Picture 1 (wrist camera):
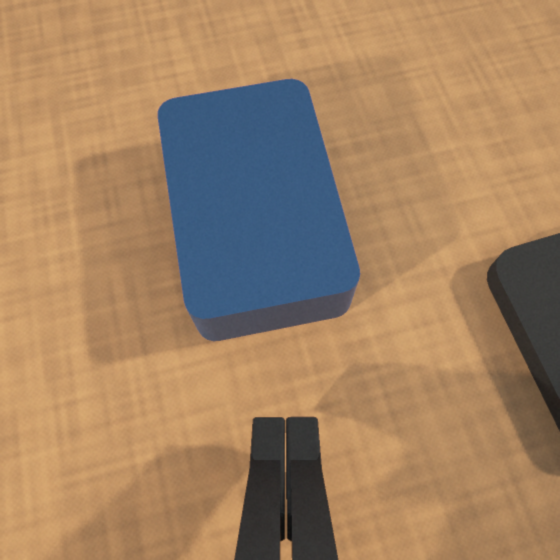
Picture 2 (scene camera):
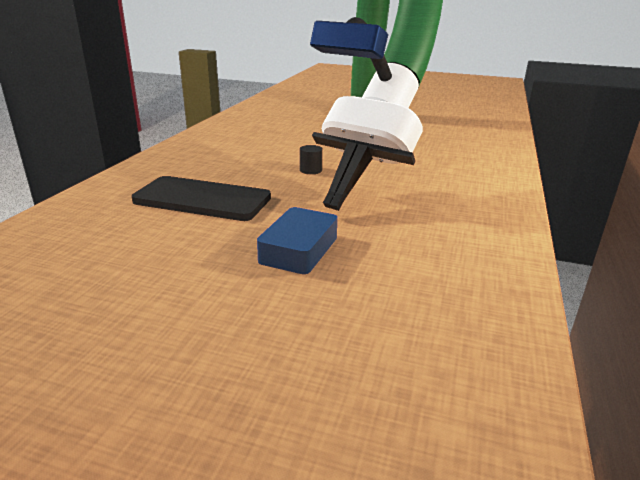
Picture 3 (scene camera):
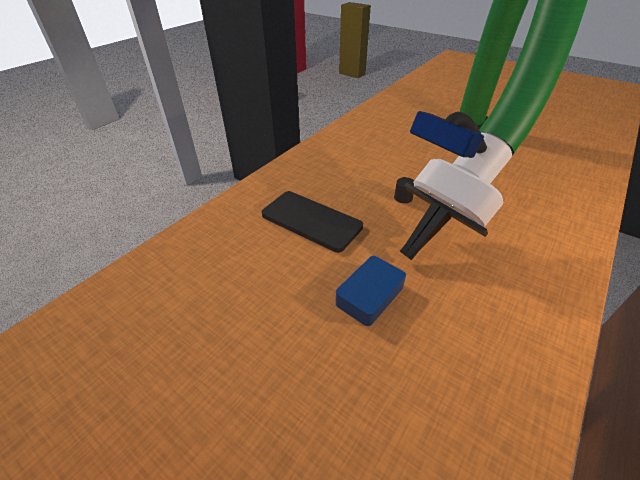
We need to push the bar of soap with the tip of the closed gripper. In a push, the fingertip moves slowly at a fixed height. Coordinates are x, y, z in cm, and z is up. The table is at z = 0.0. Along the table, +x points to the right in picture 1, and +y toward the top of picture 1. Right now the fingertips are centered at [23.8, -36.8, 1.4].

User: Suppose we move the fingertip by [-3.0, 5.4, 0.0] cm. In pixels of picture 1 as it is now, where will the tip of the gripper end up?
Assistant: [187, 247]

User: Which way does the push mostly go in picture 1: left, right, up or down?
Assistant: up

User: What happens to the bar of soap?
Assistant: It slides, and turns clockwise by about 25° (seen from above).

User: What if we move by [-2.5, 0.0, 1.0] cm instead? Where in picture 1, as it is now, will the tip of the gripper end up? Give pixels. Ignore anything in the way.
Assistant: [185, 424]

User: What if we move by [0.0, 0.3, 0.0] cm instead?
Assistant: [284, 417]

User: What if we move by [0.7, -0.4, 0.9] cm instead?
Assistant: [314, 440]
